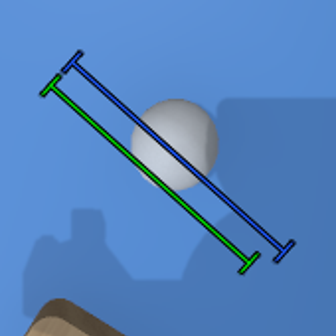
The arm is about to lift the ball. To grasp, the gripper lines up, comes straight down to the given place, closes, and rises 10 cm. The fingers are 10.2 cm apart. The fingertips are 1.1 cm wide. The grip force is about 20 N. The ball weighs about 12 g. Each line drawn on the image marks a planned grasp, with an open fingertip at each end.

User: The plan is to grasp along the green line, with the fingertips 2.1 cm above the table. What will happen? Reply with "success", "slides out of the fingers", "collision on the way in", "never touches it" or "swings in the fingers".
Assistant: slides out of the fingers
